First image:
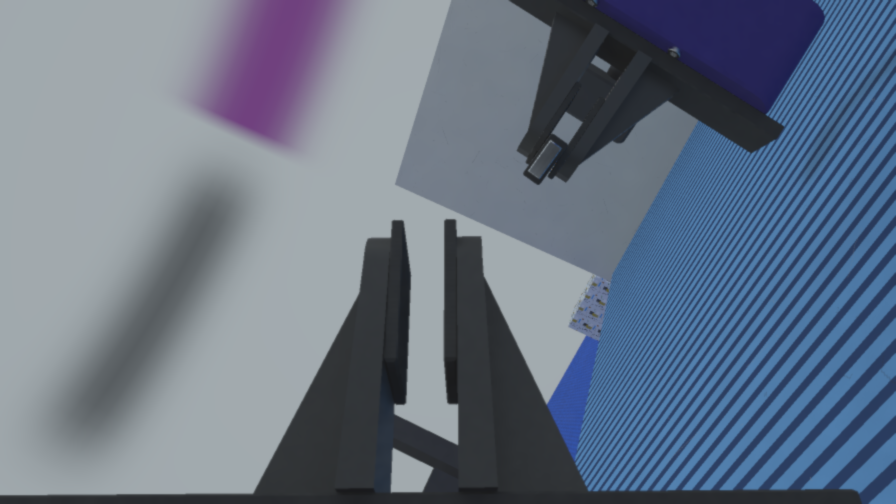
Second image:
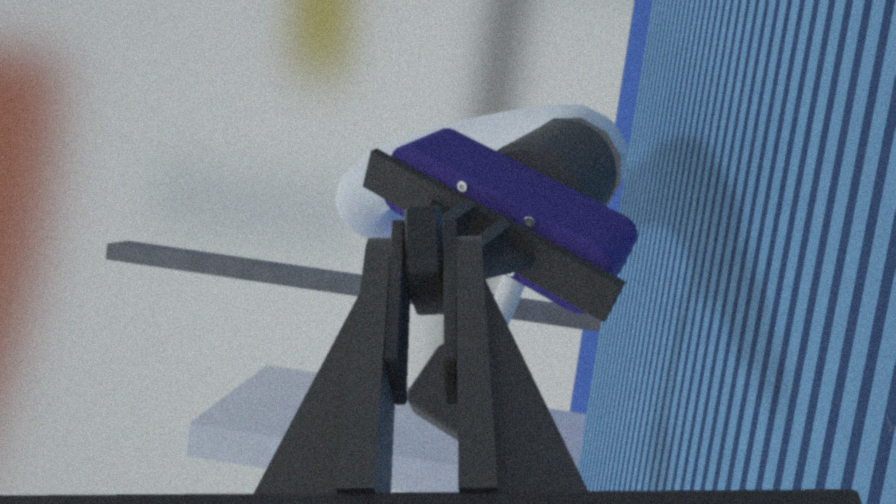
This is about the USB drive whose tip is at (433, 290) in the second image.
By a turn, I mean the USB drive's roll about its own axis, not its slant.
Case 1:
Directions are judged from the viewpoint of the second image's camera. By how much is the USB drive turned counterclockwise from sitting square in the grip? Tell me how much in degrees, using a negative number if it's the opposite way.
2.7
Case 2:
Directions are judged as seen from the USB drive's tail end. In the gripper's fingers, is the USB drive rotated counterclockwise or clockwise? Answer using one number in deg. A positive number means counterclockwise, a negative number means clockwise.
2.7
